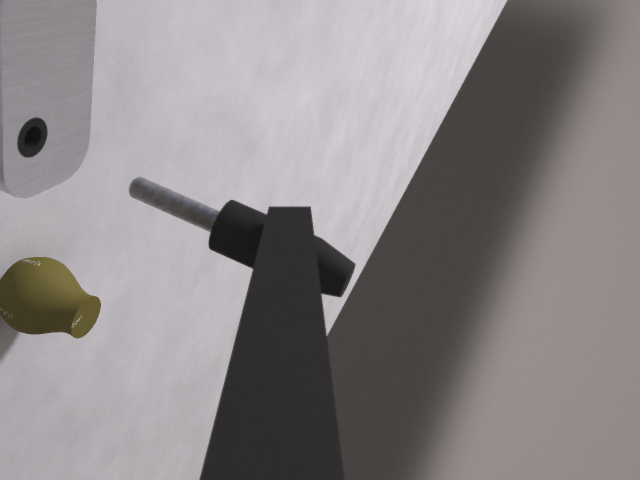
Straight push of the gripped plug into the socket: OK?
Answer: Not yet. Swing the gripped plug's tail end 2.2 deg toward the top of the picture and 3.2 deg nearer to the camera, pivoting on its tip. Shift the gripped plug 1.4 mm toward the top of the picture and 0.8 mm further from the camera. Then slide it straight in.
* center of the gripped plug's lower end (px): [133, 185]
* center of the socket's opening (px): [32, 137]
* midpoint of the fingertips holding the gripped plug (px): [291, 240]
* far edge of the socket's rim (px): [39, 140]
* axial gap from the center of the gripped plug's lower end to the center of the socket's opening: 23.2 mm
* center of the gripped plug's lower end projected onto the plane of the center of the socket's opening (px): [27, 143]
